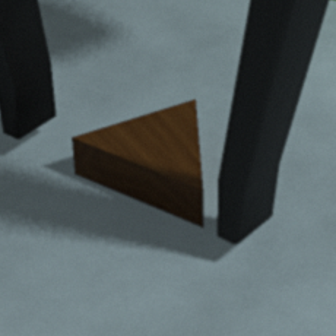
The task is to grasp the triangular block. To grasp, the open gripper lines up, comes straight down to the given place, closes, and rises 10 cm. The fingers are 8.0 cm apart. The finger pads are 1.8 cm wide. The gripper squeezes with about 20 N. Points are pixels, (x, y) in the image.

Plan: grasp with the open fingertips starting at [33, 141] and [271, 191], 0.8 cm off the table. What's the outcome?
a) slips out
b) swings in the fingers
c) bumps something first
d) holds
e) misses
d
